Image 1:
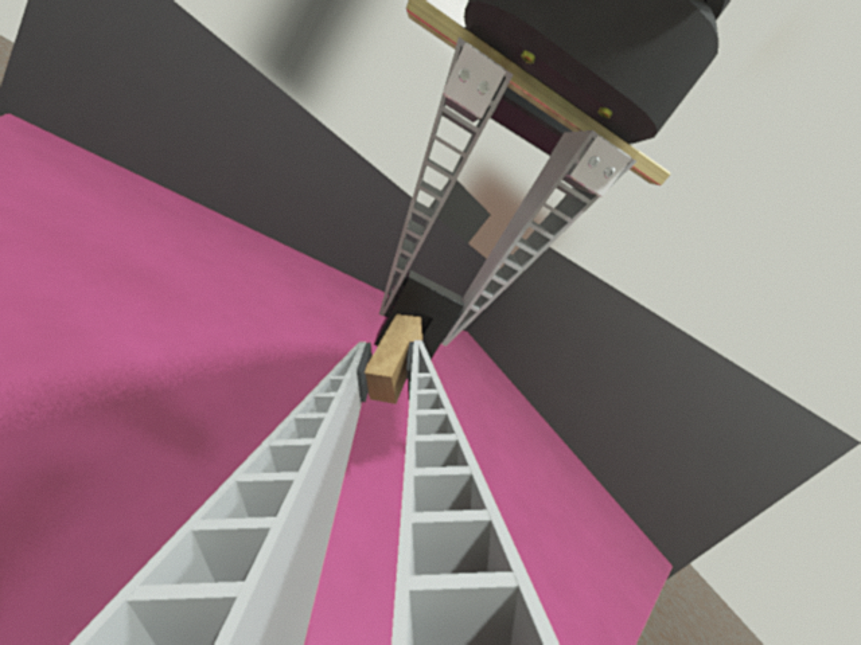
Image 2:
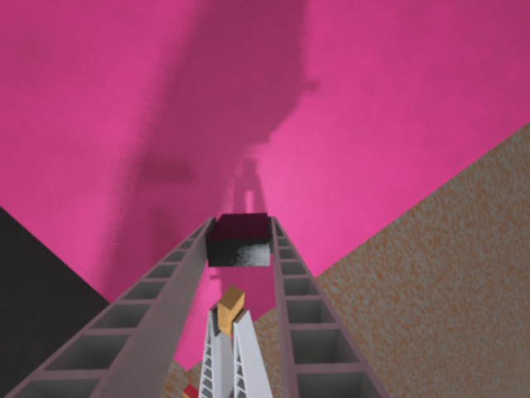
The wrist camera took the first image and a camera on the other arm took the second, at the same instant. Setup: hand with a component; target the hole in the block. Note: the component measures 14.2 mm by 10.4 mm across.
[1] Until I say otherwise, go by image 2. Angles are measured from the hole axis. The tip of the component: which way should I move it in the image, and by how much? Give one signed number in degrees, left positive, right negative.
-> 4°

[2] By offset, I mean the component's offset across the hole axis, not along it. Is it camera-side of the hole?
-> Yes.

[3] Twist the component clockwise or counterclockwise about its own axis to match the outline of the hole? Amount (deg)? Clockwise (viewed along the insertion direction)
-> clockwise, 29 degrees

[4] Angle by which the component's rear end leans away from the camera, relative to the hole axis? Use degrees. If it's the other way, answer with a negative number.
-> +21

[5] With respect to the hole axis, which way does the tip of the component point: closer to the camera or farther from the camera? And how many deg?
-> closer, 21 degrees
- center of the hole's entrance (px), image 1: (418, 325)
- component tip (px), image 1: (409, 329)
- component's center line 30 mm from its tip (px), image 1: (385, 378)
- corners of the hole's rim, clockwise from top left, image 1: (415, 309), (433, 318), (420, 340), (403, 332)
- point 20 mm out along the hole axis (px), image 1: (418, 341)
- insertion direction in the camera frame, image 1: [-0.03, -0.38, 0.93]
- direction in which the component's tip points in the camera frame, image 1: [0.25, -0.58, 0.77]
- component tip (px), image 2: (231, 296)
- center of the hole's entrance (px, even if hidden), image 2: (242, 248)
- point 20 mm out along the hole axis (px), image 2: (244, 276)
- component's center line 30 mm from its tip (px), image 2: (230, 320)
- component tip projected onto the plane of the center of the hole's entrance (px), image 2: (228, 254)
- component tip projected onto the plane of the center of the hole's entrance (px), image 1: (411, 307)

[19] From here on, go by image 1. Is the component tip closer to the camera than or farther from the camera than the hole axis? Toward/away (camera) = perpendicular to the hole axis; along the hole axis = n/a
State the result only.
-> closer

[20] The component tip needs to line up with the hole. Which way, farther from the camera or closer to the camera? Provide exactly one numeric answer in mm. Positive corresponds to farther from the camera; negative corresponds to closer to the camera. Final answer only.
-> +10.2
